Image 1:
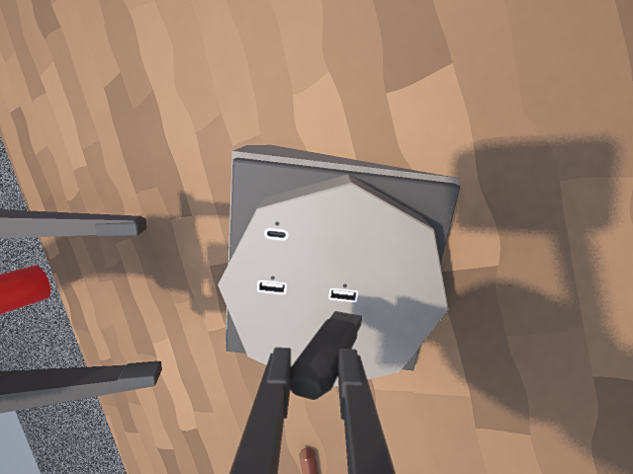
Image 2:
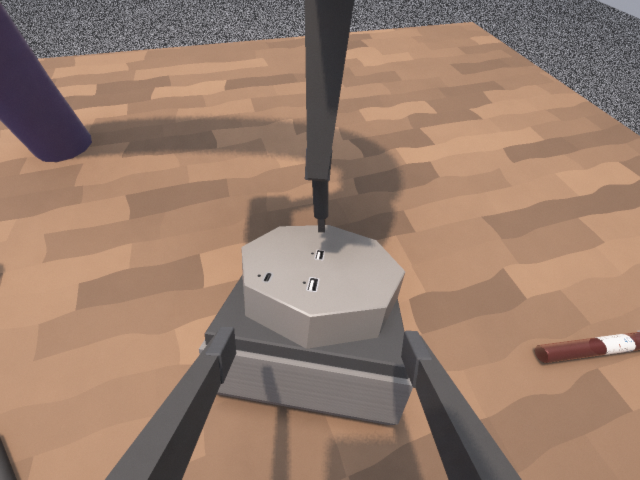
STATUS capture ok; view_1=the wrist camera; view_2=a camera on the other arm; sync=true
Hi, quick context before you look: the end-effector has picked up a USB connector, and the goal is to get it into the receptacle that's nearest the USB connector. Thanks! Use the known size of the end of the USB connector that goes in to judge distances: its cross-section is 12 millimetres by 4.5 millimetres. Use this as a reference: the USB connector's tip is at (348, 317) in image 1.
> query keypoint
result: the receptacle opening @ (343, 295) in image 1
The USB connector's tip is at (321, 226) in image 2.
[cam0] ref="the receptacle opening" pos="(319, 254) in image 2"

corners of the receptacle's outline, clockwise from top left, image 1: (331, 289), (356, 292), (355, 300), (330, 298)
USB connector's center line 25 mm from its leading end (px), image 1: (330, 345)
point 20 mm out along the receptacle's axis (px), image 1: (346, 317)
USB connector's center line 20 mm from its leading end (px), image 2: (321, 202)
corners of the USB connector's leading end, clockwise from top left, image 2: (318, 220), (325, 220), (325, 232), (318, 232)
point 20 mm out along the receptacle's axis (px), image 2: (322, 229)
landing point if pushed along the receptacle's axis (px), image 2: (318, 254)
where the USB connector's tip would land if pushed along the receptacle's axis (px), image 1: (344, 293)

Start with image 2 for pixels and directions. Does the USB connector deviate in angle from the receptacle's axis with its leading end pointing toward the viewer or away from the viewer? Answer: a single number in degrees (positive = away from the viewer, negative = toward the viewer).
19

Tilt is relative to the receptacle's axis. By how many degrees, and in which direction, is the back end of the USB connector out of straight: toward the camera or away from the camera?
19°, toward the camera

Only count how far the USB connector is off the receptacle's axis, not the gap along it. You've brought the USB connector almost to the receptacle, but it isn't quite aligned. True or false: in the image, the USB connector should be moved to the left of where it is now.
False

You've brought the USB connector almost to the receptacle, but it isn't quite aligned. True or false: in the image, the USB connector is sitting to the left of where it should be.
True

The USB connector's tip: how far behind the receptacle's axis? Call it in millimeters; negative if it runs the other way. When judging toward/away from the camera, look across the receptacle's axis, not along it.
0.6

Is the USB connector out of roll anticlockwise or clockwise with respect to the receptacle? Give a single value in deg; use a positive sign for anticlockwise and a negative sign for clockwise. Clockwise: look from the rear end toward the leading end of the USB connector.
6

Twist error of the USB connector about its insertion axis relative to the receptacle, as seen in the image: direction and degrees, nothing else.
counterclockwise 6°

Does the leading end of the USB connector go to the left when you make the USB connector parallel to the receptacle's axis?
yes

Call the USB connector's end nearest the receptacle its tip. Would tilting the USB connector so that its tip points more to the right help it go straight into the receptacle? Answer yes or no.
no
